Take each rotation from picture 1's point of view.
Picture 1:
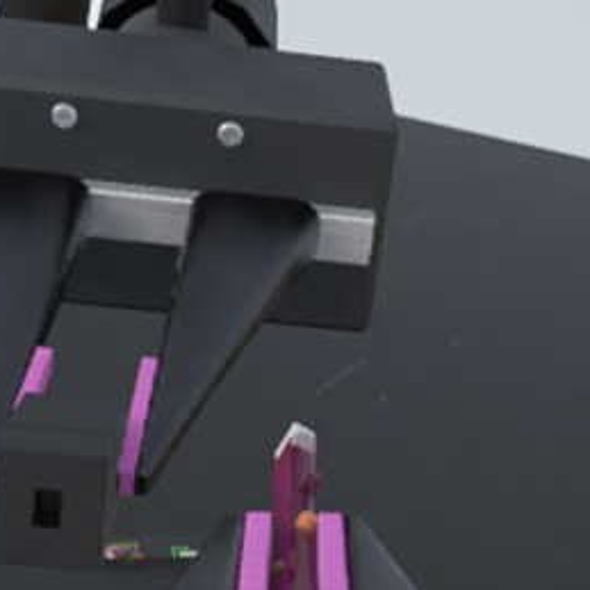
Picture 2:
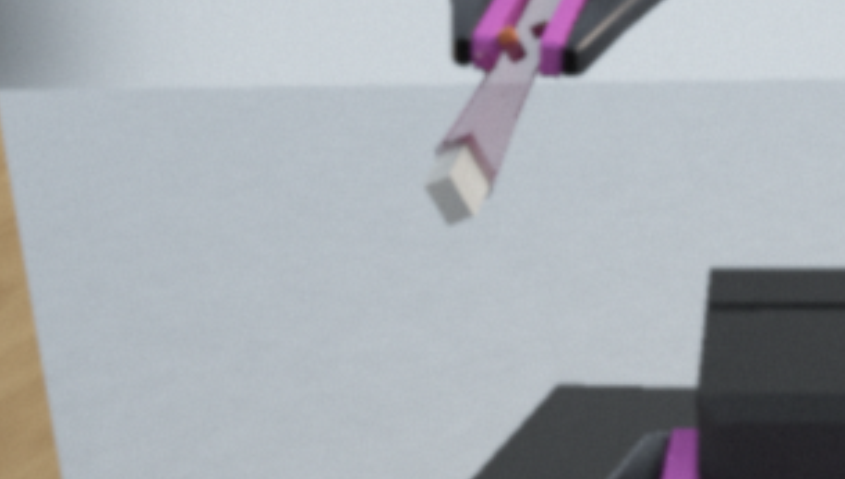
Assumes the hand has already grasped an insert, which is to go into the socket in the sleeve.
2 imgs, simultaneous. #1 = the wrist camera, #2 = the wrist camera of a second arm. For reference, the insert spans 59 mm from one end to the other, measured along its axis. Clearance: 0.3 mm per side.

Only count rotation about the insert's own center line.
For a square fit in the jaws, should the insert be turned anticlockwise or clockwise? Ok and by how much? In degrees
anticlockwise, 30.1°

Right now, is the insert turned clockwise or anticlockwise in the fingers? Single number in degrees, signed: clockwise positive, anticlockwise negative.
30.1
